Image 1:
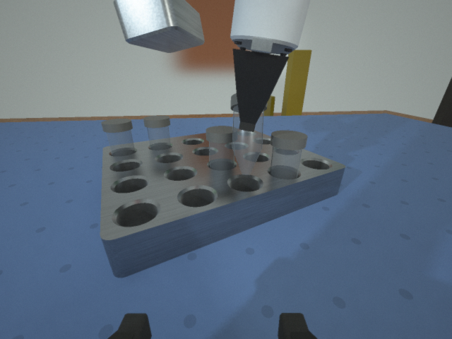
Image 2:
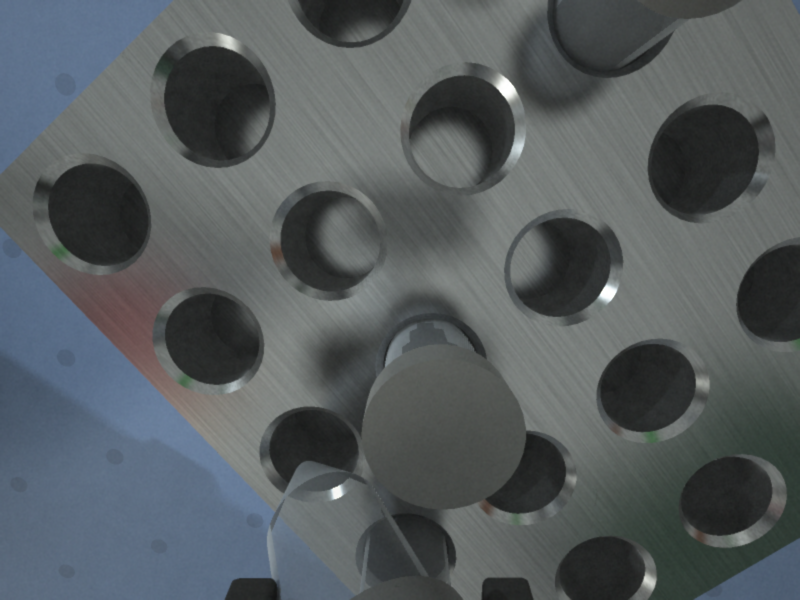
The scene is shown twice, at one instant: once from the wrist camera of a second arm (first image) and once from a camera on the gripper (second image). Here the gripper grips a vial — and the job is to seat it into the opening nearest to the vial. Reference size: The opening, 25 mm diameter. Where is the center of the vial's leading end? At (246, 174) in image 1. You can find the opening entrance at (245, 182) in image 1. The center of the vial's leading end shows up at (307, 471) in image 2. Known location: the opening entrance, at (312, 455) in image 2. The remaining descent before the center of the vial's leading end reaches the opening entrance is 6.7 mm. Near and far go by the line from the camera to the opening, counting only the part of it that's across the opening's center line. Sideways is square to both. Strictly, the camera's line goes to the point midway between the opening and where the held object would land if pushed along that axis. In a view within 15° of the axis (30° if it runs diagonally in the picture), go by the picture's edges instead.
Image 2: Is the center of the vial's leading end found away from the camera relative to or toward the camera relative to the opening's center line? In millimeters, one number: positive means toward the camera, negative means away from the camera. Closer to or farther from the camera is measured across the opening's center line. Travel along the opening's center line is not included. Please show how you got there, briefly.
Image 2: tip at (307, 471), opening at (312, 455)
Image 1: tip at (246, 174), opening at (245, 182)
Let g be the gap along the axis, d the offset away from image 2's camera, and s the offset to the right in image 2
s ≈ 0.3 mm
In image 2 it looks 4.0 mm out along the axis: 0.57 g + 0.82 d = 4.0
In image 1 it looks 5.9 mm out along the axis: 0.88 g - 0.21 d + 0.43 s = 5.9
Solving: g = 6.6 mm, d = 0.3 mm
So: -0.3
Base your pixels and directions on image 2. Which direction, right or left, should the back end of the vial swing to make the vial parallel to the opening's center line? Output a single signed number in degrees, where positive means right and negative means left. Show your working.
Tip at (307, 471)
30 mm back along its center line: (338, 556)
If it were straight, that would be at (266, 574)
The difference has a component of 60.9 px right
At about 5.41 px/mm, that's 60.9 / 5.41 = 11.3 mm
Its back end leans asin(11.3 / 30) = 22° that way, so its tip points left
So: -22
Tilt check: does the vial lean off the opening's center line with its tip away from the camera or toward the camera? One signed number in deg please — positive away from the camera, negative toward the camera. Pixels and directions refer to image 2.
12
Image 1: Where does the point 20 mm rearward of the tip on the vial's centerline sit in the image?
(246, 149)
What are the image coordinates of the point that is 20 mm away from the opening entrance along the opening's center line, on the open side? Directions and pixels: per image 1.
(246, 159)
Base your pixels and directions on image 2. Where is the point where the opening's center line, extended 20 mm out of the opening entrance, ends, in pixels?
(291, 507)
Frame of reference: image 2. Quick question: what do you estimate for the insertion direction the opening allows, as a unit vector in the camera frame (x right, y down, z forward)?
[0.02, -0.19, 0.98]
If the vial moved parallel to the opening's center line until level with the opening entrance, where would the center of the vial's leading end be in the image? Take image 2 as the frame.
(313, 456)
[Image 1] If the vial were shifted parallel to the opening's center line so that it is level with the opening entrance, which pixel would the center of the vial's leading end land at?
(245, 182)
